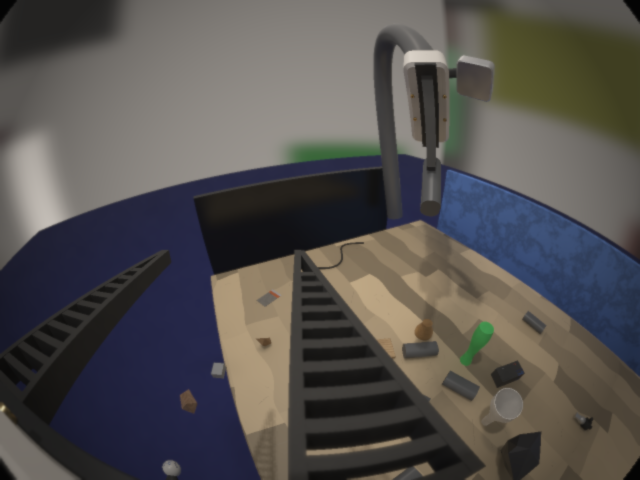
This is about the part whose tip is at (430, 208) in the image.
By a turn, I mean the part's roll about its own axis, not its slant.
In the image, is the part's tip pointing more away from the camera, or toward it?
Toward
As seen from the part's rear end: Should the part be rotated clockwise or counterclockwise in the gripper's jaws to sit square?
Clockwise
